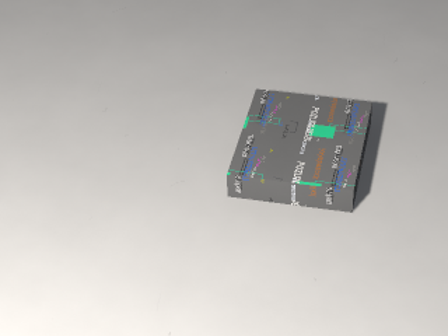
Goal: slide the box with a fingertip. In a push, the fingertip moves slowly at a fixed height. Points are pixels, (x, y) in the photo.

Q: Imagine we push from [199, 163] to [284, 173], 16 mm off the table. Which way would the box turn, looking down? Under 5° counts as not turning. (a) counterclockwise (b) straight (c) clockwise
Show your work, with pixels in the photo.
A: In the photo, it goes mostly right.
The center of mass is at [301, 147]. Projected to the push's height, it's at [302, 141].
The push's line passes below the center of mass.
Pushing right, below the center of mass, turns it counterclockwise.
Answer: a
